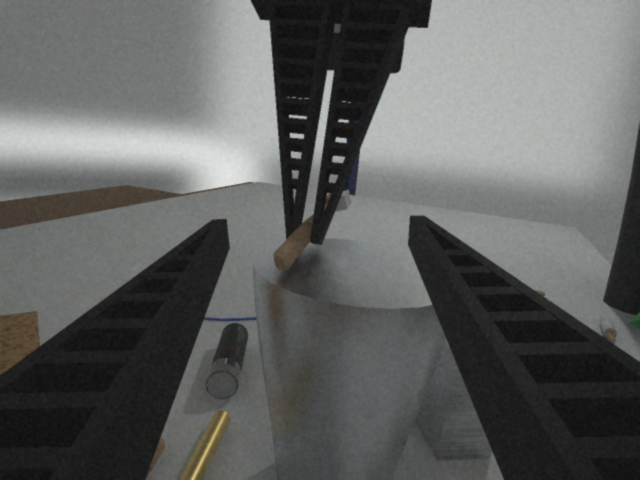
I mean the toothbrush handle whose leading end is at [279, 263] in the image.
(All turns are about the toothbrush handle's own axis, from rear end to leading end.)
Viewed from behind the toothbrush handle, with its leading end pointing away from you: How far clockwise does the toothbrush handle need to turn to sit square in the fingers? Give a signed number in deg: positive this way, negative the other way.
-18.5
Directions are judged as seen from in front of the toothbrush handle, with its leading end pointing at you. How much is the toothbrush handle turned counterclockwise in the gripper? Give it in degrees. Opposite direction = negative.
18.5
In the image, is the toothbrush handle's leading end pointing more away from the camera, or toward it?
toward
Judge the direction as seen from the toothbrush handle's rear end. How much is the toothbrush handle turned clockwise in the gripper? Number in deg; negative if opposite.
18.5
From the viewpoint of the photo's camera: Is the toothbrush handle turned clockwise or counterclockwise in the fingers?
counterclockwise
